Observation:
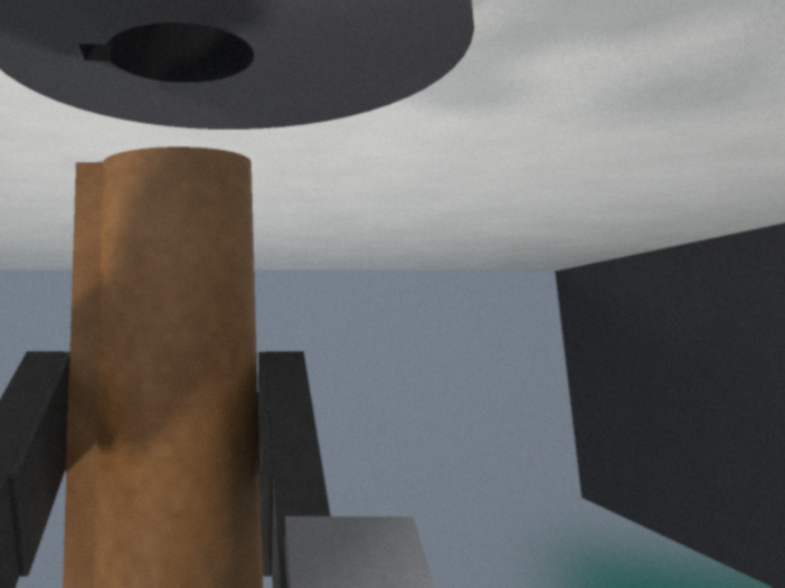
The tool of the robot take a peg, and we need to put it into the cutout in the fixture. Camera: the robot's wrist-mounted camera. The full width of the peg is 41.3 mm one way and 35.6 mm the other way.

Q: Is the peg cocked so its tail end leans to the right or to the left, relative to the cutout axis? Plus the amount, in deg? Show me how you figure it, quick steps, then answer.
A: Tip at (177, 164)
50 mm back along its center line: (178, 381)
If it were straight, that would be at (172, 382)
The difference has a component of 6.2 px to the right
At about 4.49 px/mm, that's 6.2 / 4.49 = 1.4 mm
Its tail end leans asin(1.4 / 50) = 2° that way, so its tip points to the left
Final answer: 2° right
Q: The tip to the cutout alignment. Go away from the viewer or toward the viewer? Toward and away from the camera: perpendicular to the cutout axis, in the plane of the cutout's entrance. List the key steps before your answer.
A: Tip at (177, 164), cutout at (180, 55)
Gap along the axis ≈ 27.1 mm
Pushed straight in, it lands at (180, 59)
Its miss has a component of 3.7 px away from the viewer
Scale that way ≈ 1.6 px/mm
Offset = 3.7 / 1.6 = 2.3 mm
Final answer: Toward
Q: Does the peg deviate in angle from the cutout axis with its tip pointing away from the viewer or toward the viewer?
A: Toward
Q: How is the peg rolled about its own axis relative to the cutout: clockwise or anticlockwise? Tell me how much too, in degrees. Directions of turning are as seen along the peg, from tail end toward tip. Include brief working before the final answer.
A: Across its tip, its midline runs from (92, 166) to (263, 162)
Matched to the cutout, that would run from (90, 164) to (262, 163)
So it's rolled about 5° anticlockwise
Final answer: 5° anticlockwise
